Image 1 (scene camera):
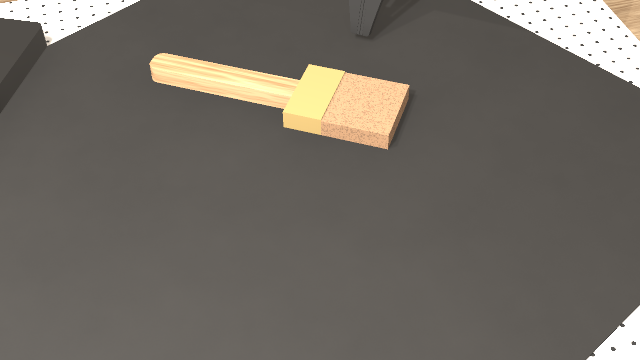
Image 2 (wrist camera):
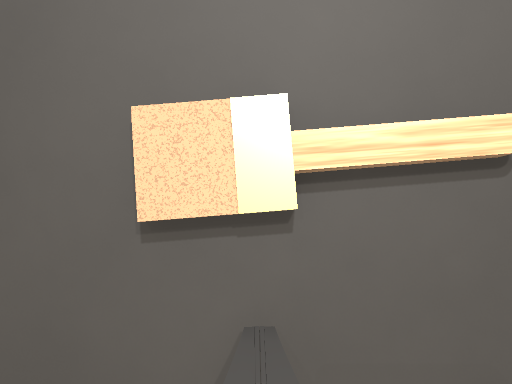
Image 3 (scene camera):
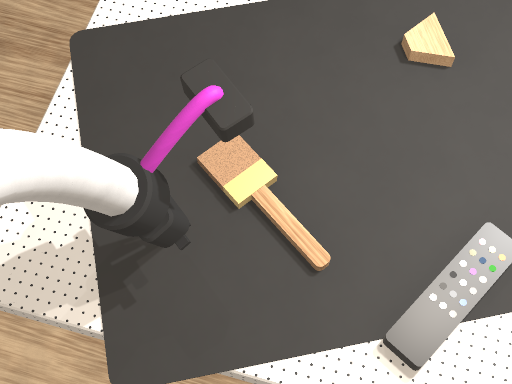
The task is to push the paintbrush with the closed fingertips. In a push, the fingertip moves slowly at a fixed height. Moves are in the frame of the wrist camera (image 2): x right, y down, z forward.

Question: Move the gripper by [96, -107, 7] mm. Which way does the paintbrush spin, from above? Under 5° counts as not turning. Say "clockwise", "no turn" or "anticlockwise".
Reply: anticlockwise

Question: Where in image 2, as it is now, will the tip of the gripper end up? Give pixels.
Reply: [463, 97]

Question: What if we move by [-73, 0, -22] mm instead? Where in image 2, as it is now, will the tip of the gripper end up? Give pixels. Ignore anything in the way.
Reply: [72, 351]
